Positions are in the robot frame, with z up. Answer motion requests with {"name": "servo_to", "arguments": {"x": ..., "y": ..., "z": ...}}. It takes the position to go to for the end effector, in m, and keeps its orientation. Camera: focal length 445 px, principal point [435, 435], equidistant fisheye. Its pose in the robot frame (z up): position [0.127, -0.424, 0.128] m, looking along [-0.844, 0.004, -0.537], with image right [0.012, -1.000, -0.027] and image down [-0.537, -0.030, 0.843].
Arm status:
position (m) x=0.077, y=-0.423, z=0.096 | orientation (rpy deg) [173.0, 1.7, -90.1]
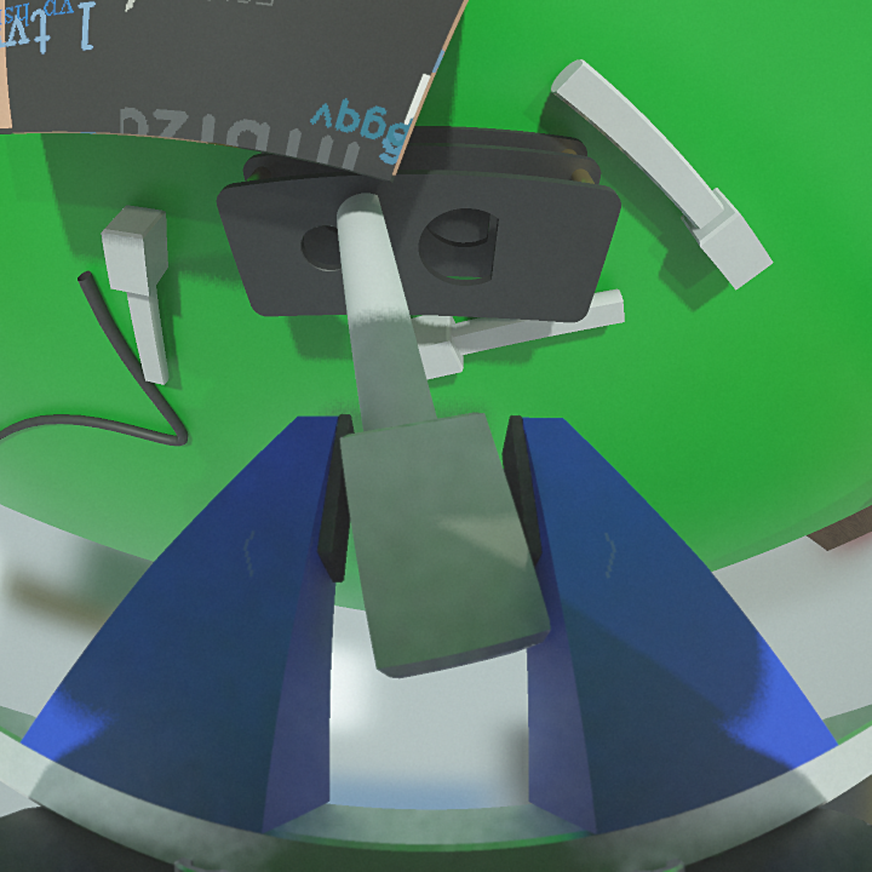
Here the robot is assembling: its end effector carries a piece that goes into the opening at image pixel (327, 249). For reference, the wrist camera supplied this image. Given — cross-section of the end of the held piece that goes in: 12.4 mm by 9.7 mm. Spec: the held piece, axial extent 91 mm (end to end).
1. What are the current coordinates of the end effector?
x=0.077, y=-0.423, z=0.096
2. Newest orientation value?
[173.0, 1.7, -90.1]
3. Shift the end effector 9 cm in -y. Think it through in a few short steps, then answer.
Now at x=0.077, y=-0.423, z=0.096
Move by x=0.000, y=-0.090, z=0.000
x: 0.077 + 0.000 = 0.077
y: -0.423 - 0.090 = -0.513
z: 0.096 + 0.000 = 0.096
So: {"name": "servo_to", "arguments": {"x": 0.077, "y": -0.513, "z": 0.096}}
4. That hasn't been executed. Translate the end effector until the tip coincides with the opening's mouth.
{"name": "servo_to", "arguments": {"x": 0.067, "y": -0.413, "z": 0.095}}
